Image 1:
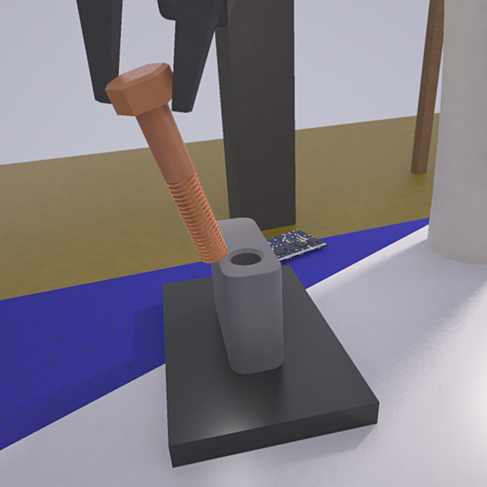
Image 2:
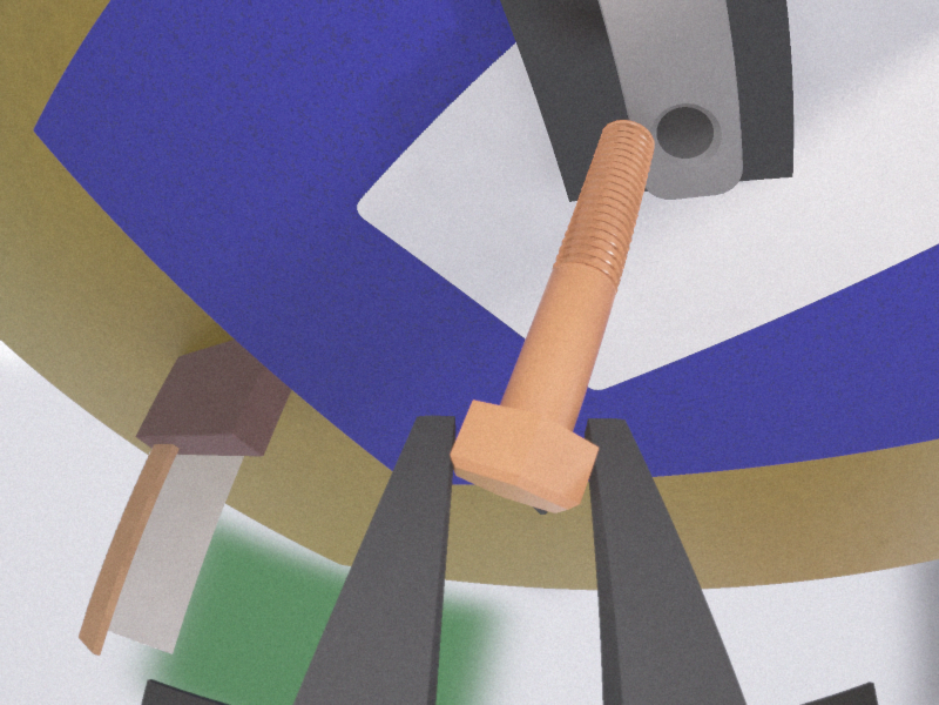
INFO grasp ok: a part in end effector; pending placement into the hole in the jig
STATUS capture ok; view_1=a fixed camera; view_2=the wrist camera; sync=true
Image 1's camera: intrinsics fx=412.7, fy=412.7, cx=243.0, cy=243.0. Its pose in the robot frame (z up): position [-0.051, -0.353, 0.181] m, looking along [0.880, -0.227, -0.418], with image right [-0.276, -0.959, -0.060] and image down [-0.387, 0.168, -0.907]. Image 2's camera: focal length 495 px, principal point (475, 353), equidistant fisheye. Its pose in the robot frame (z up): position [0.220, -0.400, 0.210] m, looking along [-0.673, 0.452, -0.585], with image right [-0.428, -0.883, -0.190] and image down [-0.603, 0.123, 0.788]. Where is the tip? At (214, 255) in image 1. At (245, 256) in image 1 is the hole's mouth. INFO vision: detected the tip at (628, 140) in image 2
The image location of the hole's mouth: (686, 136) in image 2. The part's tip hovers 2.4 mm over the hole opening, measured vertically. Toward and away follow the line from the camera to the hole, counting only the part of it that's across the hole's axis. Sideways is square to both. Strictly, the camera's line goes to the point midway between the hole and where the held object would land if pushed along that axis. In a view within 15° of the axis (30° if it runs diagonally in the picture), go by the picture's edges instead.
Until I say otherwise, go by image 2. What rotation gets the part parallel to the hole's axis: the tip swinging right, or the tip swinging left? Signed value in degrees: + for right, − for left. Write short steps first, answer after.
Tip at (628, 140)
50 mm back along its center line: (585, 278)
If it were straight, that would be at (638, 253)
The difference has a component of 60.8 px left
At about 4.51 px/mm, that's 60.8 / 4.51 = 13.5 mm
Its back end leans asin(13.5 / 50) = 16° that way, so its tip points right
So: -16
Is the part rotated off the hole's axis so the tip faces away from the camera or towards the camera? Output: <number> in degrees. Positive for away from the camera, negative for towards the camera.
-9
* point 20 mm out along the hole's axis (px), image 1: (243, 223)
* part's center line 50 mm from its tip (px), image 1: (181, 177)
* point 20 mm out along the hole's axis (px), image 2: (697, 172)
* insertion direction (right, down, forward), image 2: [0.19, -0.79, 0.59]
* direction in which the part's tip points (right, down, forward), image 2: [0.37, -0.86, 0.34]
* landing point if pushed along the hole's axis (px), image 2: (628, 136)
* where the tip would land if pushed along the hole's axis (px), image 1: (215, 258)
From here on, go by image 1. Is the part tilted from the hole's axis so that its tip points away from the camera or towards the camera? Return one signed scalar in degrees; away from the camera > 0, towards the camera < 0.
+11
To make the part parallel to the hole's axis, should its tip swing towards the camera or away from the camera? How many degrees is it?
towards, 11°
